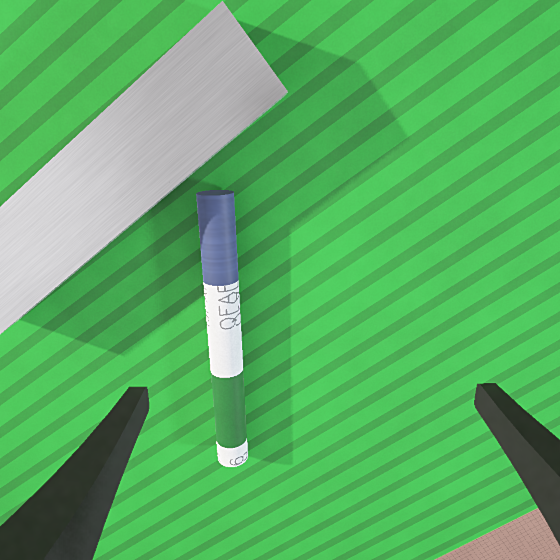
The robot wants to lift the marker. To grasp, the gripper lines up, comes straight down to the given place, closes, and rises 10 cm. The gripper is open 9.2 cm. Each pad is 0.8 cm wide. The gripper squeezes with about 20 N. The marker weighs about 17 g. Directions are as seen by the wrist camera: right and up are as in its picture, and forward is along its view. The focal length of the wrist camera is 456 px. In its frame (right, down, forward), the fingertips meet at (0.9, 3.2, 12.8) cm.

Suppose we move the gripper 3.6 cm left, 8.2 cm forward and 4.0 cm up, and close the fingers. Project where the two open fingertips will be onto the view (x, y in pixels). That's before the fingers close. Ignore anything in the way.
(121, 263) and (321, 262)

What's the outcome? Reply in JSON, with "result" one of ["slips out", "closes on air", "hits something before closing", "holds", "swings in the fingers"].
{"result": "holds"}

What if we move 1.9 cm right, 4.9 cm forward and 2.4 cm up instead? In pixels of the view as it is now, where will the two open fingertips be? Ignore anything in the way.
(234, 302) and (469, 300)

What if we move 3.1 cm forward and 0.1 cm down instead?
(174, 376) and (437, 374)

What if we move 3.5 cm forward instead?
(177, 371) and (433, 368)

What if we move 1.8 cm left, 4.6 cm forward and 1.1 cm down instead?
(134, 395) and (375, 393)

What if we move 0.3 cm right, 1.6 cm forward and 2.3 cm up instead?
(173, 309) and (463, 307)
